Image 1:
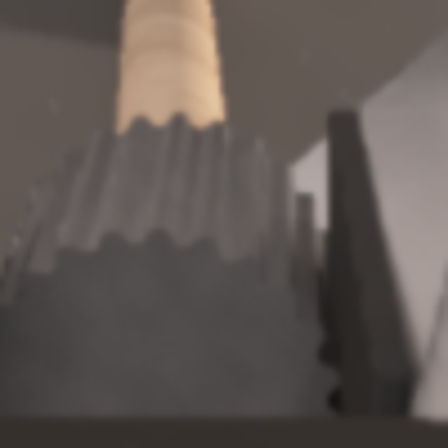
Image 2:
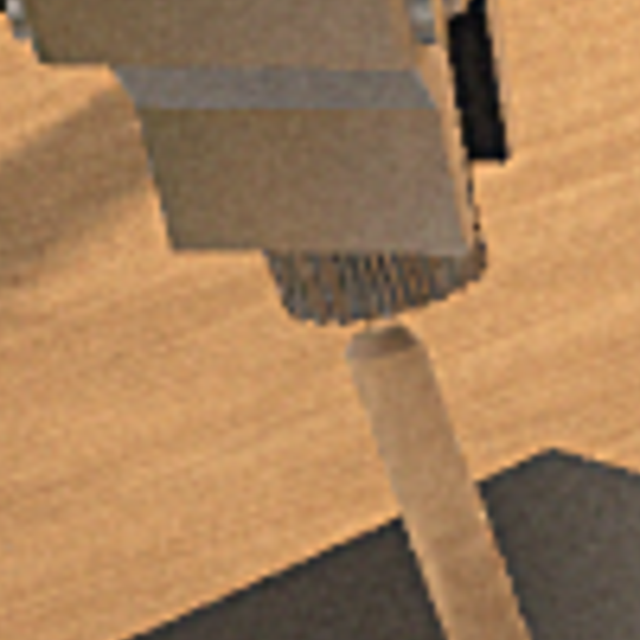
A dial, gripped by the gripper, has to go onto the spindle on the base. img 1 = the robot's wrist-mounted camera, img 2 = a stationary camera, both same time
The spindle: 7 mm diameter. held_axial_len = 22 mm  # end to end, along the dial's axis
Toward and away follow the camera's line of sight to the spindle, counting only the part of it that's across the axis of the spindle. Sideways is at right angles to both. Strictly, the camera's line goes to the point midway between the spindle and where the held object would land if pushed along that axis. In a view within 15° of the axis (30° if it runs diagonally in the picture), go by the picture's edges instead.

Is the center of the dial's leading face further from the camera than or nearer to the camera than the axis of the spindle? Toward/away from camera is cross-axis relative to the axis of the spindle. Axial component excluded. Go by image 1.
Further

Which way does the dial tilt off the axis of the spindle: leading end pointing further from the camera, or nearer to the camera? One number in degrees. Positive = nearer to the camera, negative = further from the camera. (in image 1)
0

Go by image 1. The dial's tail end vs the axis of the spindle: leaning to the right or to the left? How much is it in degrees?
Left, 3 degrees

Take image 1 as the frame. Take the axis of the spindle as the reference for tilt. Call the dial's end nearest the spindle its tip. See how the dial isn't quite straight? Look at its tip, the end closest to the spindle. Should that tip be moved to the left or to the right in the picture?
Left
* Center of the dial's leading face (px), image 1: (173, 266)
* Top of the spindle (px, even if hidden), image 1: (172, 206)
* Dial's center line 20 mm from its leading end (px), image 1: (153, 397)
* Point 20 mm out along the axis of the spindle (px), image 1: (176, 323)
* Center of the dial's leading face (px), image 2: (387, 282)
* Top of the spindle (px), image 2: (377, 331)
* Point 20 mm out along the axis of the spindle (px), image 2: (298, 108)
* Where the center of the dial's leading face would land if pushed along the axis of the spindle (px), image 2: (403, 327)
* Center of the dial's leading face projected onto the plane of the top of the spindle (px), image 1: (172, 244)
